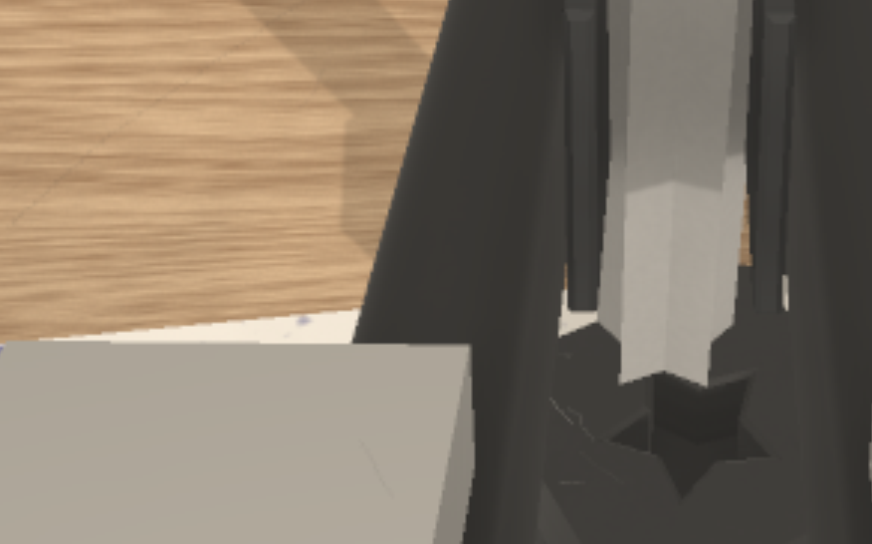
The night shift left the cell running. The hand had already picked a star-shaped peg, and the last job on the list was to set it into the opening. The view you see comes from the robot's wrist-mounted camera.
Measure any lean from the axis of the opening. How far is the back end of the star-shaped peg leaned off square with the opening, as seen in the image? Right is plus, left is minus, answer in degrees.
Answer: 2°

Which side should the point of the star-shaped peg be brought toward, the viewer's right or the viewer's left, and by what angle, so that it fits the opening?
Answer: The viewer's right, 2°

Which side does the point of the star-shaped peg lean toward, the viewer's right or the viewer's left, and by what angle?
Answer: The viewer's left, 2°

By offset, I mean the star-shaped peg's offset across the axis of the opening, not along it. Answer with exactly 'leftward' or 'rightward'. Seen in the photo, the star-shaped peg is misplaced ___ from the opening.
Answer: leftward

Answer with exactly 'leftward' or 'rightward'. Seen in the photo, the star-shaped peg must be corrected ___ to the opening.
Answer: rightward

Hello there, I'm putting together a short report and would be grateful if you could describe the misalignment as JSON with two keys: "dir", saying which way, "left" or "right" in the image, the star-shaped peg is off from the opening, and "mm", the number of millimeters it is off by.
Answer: {"dir": "left", "mm": 2.5}
